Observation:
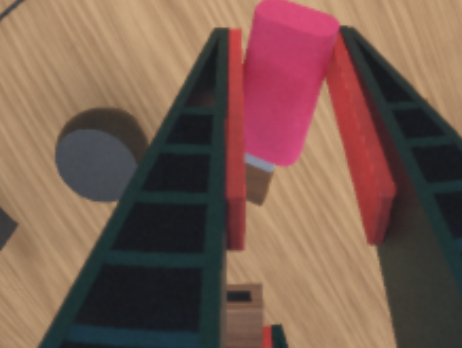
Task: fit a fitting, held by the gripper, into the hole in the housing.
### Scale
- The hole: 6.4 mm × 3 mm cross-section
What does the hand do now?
Swing the fitting's tail end 10° left and 6° away from the camera, pivoting on its tip. Roll it 23° counterclockwise, as seen from its tail end. Move the fitting 3 mm left. Then push it straight in.
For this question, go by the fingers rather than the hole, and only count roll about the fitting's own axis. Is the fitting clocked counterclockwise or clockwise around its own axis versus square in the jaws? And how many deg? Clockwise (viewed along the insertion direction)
Can't tell exactly from this view: probably between 33° clockwise and 5° clockwise. A closer look or another angle would help.
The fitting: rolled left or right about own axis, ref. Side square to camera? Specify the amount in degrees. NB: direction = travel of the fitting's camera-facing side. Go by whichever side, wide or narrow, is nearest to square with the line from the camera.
Can't tell exactly from this view: somewhere between 36° left and 8° left. A closer look or another angle would help.
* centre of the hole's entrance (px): (236, 296)
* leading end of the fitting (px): (250, 198)
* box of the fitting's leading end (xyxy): [234, 189, 265, 207]
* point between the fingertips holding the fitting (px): (283, 50)
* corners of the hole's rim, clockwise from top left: (222, 291), (250, 291), (250, 301), (221, 301)
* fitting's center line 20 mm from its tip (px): (271, 118)
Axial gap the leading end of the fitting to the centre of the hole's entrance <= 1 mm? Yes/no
no
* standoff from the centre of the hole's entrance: 29 mm
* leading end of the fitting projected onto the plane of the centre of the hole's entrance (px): (248, 295)
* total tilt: 12°
